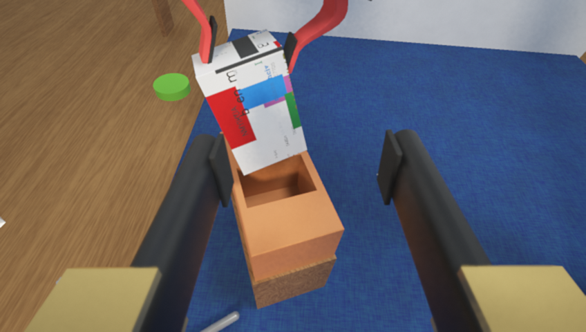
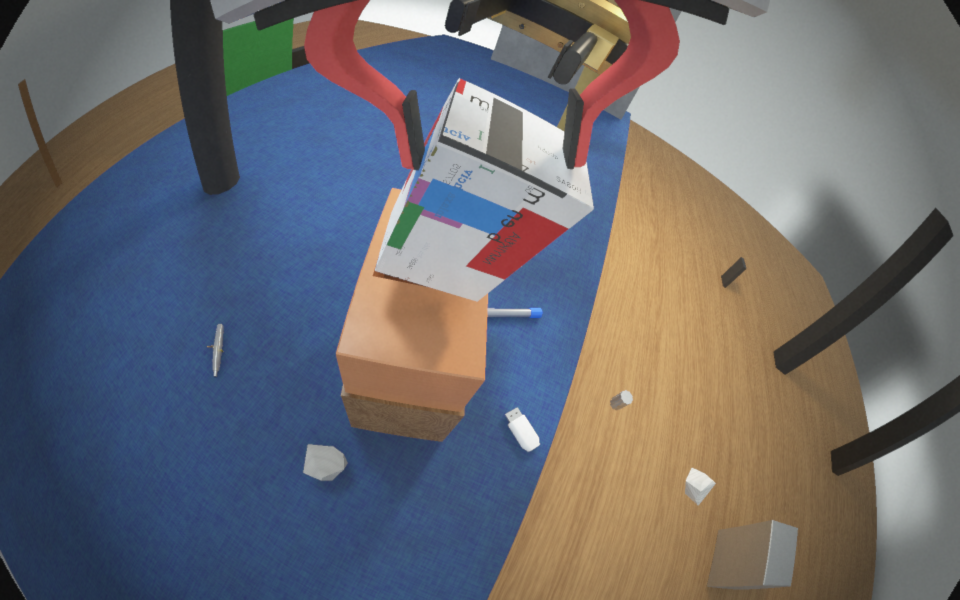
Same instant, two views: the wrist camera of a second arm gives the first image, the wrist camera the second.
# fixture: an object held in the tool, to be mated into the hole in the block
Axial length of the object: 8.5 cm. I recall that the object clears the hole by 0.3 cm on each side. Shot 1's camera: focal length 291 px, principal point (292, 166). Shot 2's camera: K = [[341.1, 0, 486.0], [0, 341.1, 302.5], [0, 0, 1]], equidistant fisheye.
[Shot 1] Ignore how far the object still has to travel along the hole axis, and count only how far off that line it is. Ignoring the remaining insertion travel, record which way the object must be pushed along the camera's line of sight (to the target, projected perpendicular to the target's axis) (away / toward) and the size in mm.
Toward, 16 mm
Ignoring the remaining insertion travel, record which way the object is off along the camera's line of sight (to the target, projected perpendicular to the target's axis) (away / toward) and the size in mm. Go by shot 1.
Away, 16 mm
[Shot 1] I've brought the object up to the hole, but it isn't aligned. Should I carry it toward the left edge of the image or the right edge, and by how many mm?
The right edge, 5 mm
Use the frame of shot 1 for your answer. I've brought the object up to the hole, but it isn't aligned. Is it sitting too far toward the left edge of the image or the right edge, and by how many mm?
The left edge, 5 mm
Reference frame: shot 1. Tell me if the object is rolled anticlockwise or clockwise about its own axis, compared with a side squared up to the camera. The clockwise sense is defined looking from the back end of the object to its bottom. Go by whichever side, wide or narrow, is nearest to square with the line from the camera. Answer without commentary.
Anticlockwise
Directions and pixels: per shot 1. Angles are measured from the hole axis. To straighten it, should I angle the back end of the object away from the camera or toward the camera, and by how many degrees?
Toward the camera, 6.5 degrees
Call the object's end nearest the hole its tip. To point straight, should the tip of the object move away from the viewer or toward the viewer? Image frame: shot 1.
away
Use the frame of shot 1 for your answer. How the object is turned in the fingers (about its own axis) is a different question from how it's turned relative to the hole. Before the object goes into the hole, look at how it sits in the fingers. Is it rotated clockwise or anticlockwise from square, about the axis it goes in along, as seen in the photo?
It's rotated clockwise from square.
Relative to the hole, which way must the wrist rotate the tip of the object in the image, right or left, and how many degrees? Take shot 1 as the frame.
Left, 14.7 degrees
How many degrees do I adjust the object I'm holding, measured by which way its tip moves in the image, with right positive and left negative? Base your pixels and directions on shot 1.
-14.7°
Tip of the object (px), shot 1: (269, 149)
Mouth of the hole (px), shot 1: (275, 179)
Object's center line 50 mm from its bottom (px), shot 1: (251, 98)
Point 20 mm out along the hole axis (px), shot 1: (276, 164)
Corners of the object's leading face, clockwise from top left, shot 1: (235, 148), (292, 126), (307, 150), (244, 175)
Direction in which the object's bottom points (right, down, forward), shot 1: [0.21, 0.68, 0.70]
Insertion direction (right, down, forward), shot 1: [-0.05, 0.62, 0.78]
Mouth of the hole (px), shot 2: (430, 258)
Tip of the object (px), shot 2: (433, 256)
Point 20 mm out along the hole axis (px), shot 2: (436, 234)
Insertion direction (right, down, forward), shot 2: [-0.28, 0.56, 0.78]
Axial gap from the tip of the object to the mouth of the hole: 20 mm
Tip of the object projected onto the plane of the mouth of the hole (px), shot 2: (427, 280)
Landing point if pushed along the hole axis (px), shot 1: (270, 164)
